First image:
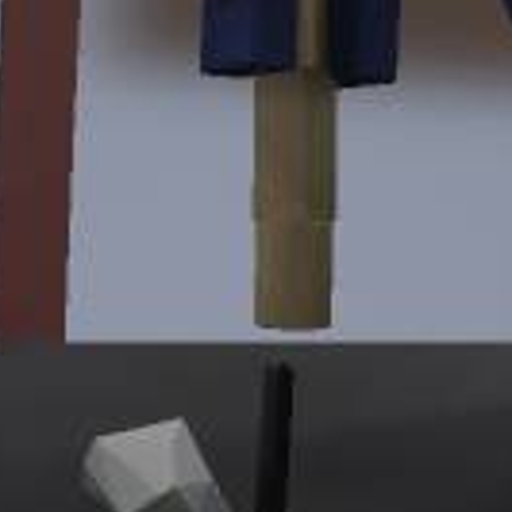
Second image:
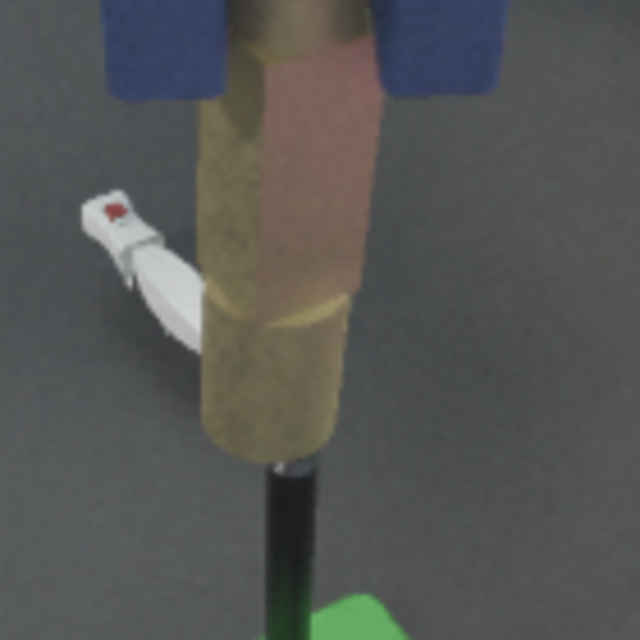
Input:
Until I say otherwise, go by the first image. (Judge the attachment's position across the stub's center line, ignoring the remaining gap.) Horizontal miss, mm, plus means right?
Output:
1.8 mm
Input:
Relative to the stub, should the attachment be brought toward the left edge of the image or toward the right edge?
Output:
It should be brought toward the left edge.
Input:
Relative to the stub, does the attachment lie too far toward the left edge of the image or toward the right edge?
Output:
It lies too far toward the right edge.
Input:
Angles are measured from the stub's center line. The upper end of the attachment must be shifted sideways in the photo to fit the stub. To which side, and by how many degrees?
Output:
Right, 2.1°
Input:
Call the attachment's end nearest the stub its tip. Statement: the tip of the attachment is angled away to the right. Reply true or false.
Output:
true
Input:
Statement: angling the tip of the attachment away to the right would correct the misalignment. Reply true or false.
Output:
false
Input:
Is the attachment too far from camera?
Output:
Yes
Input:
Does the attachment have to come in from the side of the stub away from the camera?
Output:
Yes
